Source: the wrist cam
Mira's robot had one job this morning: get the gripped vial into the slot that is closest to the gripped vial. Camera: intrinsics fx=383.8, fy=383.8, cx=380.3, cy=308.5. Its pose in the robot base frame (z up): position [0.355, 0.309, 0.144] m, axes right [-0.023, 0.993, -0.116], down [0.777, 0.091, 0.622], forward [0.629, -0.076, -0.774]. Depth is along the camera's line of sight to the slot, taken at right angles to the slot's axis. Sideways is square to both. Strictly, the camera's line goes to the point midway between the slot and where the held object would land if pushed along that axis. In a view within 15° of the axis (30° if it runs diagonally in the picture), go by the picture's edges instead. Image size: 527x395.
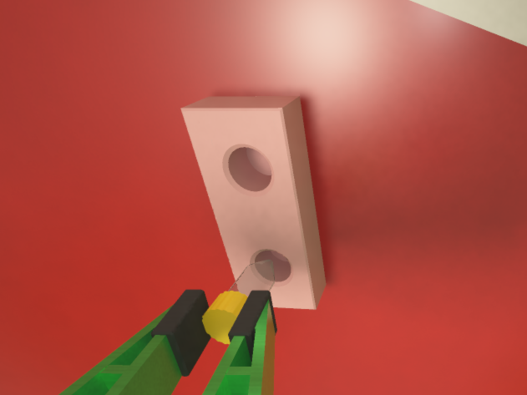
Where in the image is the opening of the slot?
(271, 268)
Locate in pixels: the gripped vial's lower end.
(269, 262)
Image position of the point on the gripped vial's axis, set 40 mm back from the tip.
(224, 327)
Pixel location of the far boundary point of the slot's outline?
(264, 280)
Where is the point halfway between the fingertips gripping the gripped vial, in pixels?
(233, 310)
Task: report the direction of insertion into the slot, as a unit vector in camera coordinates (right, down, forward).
[0.12, -0.62, 0.77]
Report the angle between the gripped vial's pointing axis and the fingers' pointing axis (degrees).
7.0°
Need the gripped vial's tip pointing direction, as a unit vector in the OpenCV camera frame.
[0.12, -0.60, 0.79]
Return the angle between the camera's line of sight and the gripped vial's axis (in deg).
38.0°
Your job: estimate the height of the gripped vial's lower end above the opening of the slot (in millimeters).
1.1 mm
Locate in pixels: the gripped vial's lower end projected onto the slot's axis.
(270, 269)
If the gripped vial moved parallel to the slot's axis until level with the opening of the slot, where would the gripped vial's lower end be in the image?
(270, 261)
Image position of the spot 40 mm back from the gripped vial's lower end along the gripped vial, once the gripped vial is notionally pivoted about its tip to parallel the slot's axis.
(226, 329)
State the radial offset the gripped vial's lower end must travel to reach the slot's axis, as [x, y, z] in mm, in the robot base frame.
[3.5, 0.0, 0.0]
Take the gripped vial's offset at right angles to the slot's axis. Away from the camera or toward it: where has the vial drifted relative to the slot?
Toward it
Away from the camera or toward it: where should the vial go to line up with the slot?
Away from it
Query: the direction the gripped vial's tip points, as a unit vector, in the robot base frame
[0.02, 0.01, -1.00]
